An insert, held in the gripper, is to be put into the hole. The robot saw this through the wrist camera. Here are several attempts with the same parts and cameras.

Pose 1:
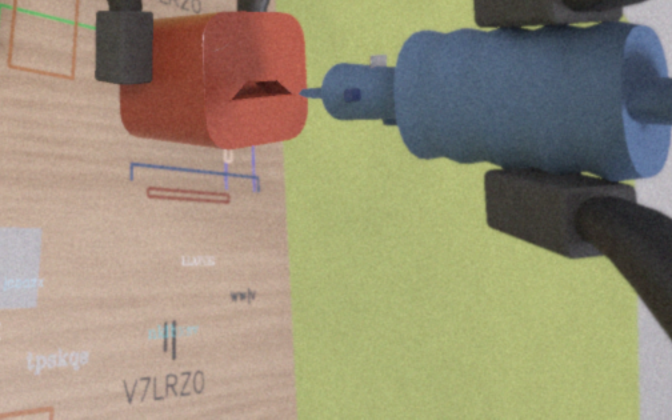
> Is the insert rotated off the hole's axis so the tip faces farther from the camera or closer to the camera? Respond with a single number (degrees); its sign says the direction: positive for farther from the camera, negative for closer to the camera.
0
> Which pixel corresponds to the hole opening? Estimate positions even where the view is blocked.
(263, 89)

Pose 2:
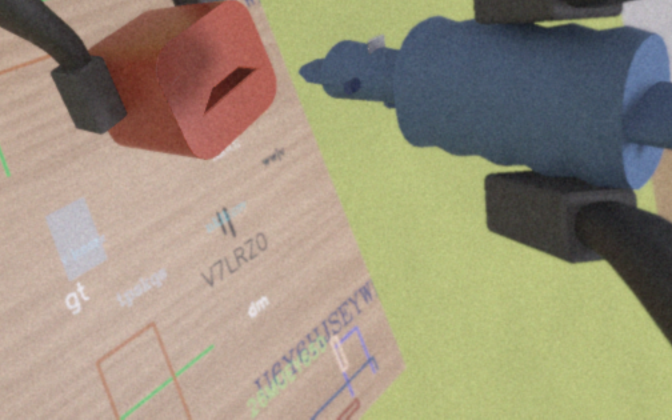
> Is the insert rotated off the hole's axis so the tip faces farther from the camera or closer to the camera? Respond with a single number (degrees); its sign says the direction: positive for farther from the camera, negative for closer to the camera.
-1
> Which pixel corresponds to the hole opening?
(229, 84)

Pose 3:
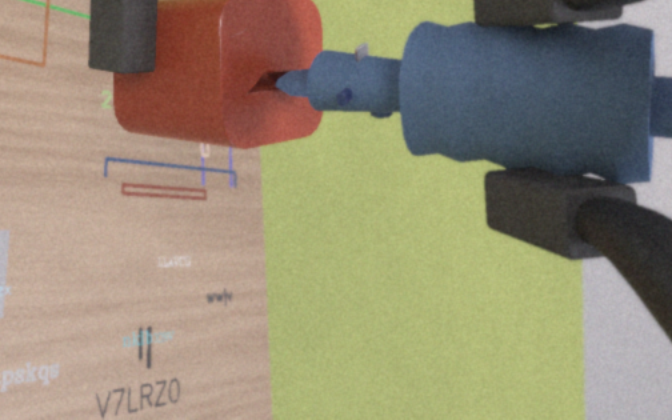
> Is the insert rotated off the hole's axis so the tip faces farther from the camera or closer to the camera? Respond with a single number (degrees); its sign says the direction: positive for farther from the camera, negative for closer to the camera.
-8
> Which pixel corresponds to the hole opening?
(281, 80)
